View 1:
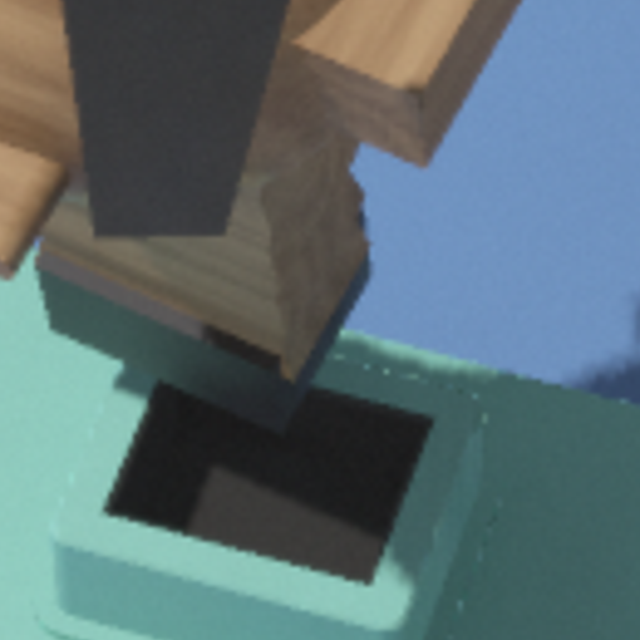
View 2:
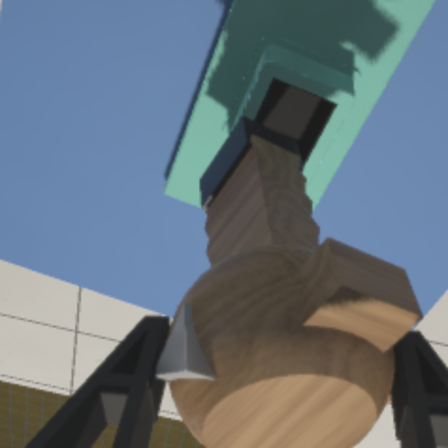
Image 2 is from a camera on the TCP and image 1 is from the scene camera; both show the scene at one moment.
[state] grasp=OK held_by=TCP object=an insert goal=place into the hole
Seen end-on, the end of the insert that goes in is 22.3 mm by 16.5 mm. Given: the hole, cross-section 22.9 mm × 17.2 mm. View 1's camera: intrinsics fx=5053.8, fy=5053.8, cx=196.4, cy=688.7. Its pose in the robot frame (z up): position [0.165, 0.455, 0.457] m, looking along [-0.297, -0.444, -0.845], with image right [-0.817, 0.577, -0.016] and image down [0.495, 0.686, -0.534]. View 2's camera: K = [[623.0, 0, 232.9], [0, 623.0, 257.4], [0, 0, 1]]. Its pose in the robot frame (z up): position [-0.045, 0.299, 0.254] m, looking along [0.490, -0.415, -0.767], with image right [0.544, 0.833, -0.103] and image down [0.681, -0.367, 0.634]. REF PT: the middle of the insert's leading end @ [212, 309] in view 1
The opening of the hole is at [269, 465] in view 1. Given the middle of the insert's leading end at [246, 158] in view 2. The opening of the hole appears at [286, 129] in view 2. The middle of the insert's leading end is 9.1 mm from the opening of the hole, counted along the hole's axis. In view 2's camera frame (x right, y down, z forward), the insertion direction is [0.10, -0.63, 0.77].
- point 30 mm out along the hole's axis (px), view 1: [267, 252]
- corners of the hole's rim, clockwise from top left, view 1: [174, 354], [426, 421], [366, 579], [109, 509]
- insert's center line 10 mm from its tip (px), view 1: [202, 256]
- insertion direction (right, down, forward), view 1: [0.02, 0.53, 0.85]
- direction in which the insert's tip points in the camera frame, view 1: [0.08, 0.37, 0.93]
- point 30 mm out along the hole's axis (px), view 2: [282, 190]
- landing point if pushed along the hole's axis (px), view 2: [249, 141]
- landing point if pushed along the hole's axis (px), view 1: [213, 371]
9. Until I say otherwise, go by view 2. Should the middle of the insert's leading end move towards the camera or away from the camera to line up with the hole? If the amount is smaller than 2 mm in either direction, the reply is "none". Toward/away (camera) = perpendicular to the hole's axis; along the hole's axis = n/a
towards
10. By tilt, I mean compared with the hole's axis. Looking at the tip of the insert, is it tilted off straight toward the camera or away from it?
Toward
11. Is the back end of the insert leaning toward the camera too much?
No
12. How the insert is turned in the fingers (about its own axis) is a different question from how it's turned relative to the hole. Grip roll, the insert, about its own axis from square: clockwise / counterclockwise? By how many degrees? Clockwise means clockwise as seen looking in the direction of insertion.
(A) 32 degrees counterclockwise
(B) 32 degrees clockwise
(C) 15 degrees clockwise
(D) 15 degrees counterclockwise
B
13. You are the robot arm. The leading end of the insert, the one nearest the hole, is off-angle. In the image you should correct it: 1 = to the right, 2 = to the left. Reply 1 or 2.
1
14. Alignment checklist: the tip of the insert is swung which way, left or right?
left
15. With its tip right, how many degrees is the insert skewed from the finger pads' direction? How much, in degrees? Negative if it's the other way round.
-10
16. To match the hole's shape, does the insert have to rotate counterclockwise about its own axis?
yes
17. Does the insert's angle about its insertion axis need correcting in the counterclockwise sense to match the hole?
Yes.
